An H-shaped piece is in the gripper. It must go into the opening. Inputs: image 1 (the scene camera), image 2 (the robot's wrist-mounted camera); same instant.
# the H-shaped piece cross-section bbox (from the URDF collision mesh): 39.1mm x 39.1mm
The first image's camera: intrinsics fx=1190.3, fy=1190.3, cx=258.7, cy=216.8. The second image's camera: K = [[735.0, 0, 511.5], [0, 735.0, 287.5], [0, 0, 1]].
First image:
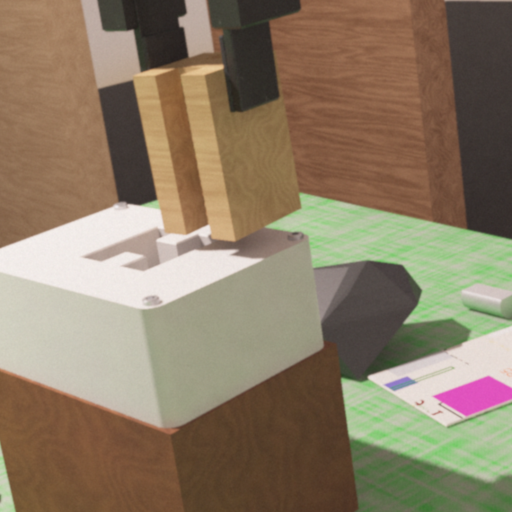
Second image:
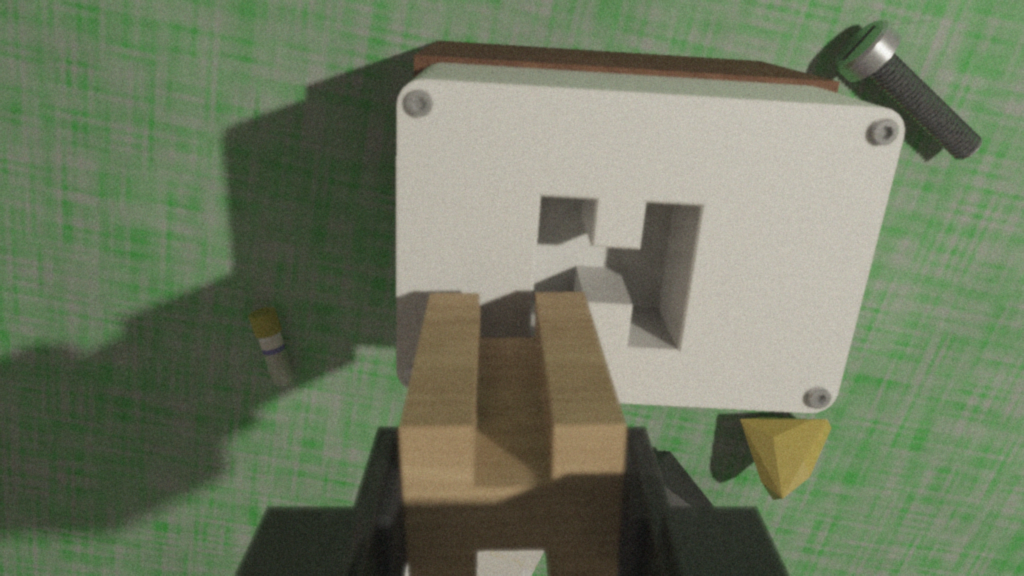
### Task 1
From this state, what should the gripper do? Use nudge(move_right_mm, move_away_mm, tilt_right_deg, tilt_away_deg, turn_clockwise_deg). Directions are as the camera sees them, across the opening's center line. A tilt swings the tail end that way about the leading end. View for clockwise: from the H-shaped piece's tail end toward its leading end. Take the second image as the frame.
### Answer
nudge(30.3, -16.7, -1, 1, 3)
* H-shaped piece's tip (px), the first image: (233, 220)
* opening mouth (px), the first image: (151, 247)
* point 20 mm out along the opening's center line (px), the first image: (142, 199)
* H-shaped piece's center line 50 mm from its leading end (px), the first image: (210, 98)
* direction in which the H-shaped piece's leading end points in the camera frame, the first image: [0.17, 0.94, 0.28]
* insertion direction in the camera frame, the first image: [0.14, 0.95, 0.28]
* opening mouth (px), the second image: (612, 276)
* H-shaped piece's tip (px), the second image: (507, 362)
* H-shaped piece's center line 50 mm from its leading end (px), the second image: (511, 474)
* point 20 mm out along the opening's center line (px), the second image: (623, 307)
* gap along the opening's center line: 7 mm
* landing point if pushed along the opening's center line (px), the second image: (507, 350)
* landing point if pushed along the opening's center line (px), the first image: (235, 237)

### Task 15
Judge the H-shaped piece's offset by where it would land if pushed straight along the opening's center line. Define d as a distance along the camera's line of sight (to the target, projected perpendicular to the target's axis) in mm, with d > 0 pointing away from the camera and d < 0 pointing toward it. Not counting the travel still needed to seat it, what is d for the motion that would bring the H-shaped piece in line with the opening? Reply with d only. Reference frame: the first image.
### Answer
6

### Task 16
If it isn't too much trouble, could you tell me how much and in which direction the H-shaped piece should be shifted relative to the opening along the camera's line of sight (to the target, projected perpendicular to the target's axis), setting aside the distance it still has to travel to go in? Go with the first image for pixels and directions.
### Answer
6 mm away from the camera
